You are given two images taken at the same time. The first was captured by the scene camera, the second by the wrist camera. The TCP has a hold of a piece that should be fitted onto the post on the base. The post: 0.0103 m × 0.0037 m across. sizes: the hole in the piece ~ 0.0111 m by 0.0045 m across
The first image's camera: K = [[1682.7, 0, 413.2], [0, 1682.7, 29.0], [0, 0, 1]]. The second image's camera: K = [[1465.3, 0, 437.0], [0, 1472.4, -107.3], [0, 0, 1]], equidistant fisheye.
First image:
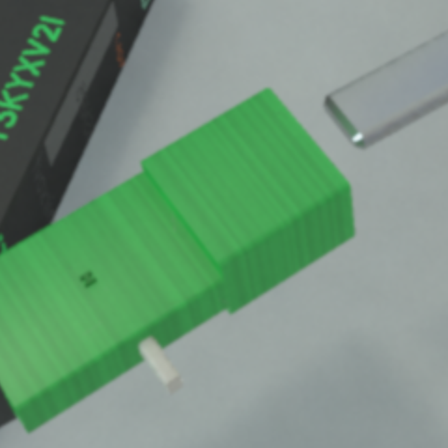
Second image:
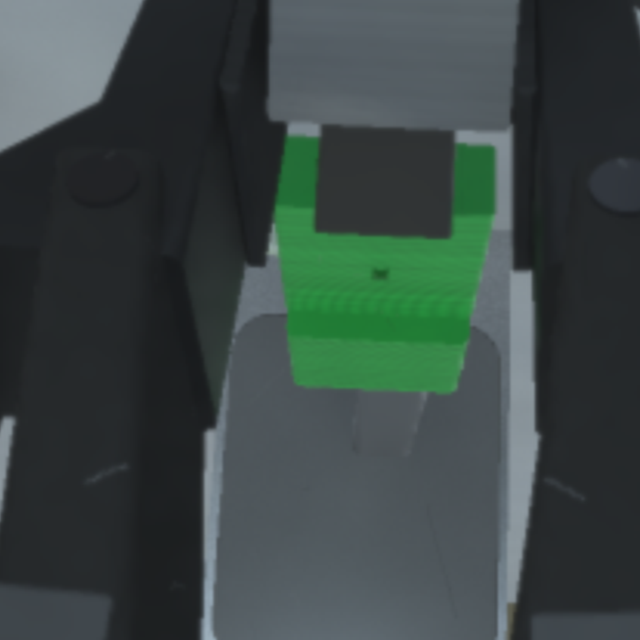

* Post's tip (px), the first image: (339, 125)
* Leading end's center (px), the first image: (312, 160)
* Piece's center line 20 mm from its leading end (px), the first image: (187, 236)
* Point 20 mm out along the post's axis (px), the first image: (215, 192)
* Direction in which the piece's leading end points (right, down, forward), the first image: [0.81, -0.48, 0.34]
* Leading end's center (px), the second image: (377, 337)
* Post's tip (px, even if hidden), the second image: (402, 345)
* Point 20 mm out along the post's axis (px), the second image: (411, 302)
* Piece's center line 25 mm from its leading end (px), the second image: (380, 268)
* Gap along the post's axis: 6.7 mm
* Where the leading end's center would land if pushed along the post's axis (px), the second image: (375, 351)
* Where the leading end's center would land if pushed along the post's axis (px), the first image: (353, 138)
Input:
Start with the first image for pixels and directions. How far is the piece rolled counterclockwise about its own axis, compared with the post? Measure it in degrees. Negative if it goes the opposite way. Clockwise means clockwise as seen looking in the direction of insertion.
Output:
0
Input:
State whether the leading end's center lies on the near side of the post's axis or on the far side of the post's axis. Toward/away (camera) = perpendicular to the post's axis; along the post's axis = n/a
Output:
Near side
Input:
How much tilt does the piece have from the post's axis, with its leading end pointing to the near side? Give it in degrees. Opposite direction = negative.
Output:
1
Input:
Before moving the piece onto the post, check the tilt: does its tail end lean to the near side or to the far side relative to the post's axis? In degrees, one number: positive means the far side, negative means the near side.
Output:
1
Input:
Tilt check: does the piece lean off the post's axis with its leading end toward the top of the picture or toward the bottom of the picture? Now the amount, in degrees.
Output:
Up, 2 degrees
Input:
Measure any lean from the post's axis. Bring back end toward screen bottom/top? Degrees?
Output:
Toward screen top, 2°
